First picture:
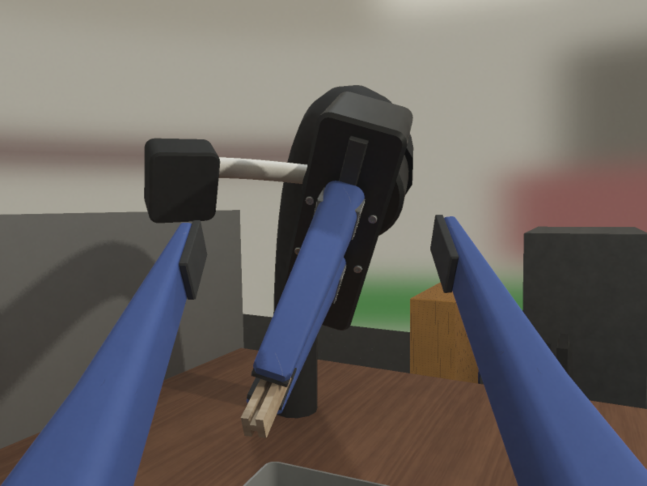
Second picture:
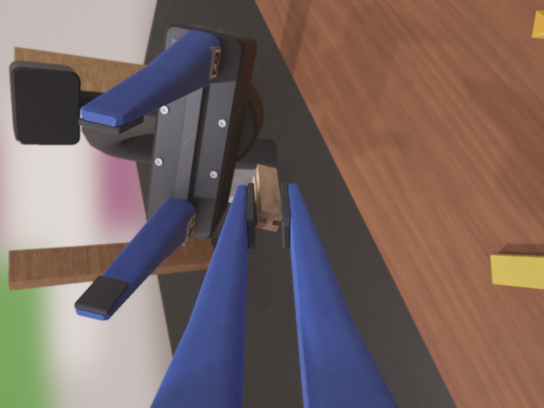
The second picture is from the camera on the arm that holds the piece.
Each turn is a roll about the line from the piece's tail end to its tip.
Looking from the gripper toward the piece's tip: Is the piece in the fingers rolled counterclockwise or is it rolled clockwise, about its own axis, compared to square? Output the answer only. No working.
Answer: clockwise
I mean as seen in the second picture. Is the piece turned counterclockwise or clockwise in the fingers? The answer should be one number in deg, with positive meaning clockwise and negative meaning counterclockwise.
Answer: 18.8
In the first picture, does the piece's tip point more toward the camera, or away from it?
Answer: toward
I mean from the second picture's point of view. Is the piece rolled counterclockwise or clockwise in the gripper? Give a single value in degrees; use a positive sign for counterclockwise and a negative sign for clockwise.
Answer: -18.8
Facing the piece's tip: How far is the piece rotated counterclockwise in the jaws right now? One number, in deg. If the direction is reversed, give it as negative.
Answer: 18.8
